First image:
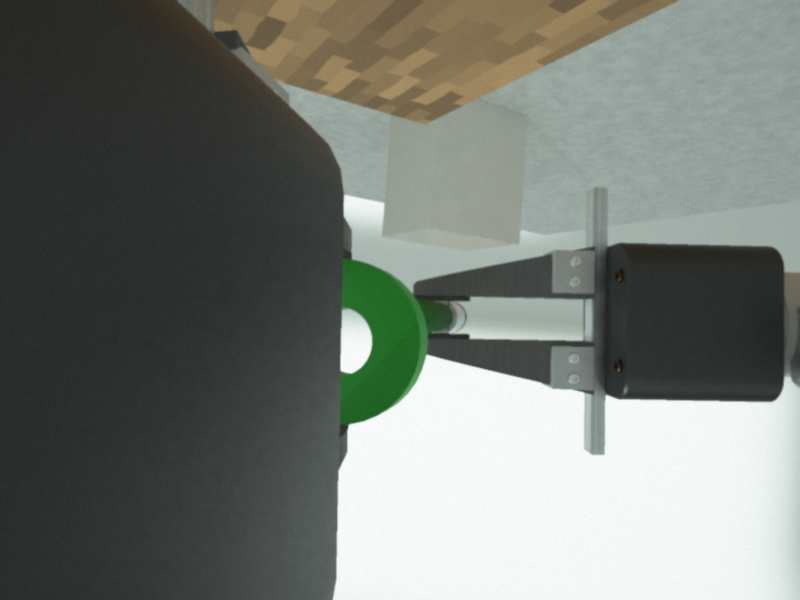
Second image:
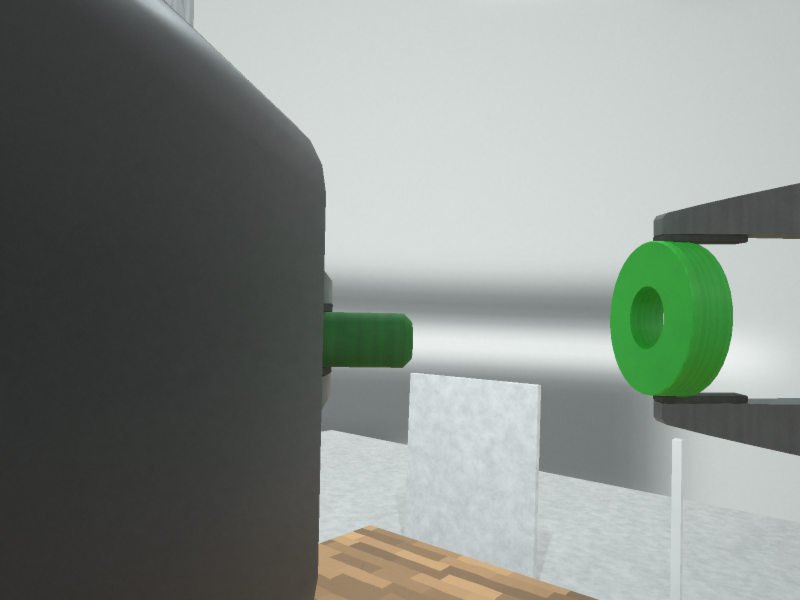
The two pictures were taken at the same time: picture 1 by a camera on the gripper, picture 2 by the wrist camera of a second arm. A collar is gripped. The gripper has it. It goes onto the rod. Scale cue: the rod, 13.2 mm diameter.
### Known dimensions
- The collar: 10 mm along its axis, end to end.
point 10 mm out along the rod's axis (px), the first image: (413, 316)
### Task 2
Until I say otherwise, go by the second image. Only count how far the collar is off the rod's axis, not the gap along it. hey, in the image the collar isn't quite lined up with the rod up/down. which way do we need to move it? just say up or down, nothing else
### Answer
down
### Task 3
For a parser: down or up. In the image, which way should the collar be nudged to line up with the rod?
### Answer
down
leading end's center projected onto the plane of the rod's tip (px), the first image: (400, 334)
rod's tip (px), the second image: (411, 340)
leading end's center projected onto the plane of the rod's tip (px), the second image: (409, 313)
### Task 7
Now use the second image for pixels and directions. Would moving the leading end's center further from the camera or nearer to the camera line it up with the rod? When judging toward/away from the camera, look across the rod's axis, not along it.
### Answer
nearer
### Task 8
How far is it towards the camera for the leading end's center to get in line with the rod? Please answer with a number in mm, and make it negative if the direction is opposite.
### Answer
6
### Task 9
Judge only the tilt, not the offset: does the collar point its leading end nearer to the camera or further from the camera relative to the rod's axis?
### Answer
nearer
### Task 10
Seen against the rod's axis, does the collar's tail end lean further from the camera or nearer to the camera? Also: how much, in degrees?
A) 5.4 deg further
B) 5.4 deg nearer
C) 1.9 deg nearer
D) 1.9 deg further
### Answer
D
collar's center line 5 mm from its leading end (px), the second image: (663, 318)
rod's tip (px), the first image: (418, 316)
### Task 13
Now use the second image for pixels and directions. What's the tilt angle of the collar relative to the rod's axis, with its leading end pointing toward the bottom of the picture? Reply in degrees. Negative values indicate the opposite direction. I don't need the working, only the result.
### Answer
-1.4
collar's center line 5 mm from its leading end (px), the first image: (345, 341)
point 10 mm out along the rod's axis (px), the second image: (451, 341)
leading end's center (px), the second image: (645, 317)
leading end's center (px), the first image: (351, 340)
